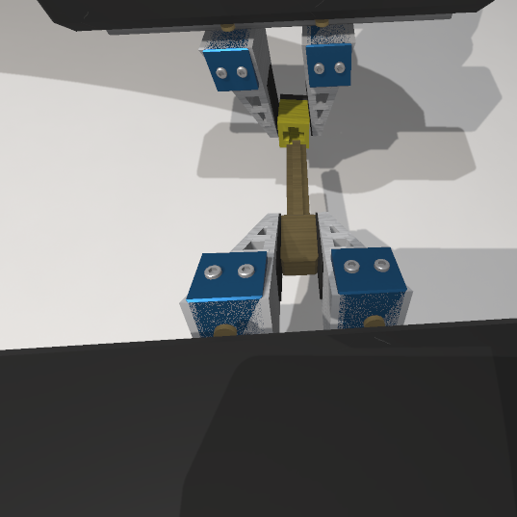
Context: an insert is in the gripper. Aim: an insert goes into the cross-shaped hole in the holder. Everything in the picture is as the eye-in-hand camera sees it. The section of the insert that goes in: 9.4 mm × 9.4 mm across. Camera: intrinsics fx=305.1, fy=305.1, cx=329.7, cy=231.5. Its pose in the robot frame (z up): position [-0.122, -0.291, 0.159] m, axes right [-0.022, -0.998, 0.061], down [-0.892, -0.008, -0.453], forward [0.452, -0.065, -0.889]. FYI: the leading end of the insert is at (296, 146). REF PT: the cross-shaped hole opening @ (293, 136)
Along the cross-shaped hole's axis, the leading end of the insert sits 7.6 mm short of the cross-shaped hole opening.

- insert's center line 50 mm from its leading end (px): (298, 230)
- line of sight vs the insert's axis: 40°
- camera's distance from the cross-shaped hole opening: 16.2 cm
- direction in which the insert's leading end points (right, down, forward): [-0.08, -0.82, 0.56]
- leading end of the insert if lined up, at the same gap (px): (293, 146)
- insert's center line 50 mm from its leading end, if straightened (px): (292, 232)
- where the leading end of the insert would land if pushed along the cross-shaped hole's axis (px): (296, 136)

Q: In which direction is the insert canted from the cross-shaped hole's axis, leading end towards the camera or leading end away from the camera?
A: away

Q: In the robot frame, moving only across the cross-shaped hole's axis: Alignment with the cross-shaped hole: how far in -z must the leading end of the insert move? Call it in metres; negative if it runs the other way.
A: -0.0001

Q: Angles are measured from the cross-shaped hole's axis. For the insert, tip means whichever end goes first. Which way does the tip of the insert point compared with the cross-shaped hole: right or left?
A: Left

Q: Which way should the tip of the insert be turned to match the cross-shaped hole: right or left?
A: Right

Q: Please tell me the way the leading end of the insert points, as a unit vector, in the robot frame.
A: [0.99, 0.05, -0.13]

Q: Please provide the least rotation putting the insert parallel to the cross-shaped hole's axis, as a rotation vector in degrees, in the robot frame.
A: [0, -2, -3]

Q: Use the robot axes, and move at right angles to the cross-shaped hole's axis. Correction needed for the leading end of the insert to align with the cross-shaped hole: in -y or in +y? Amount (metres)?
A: +y, 0.0015 m
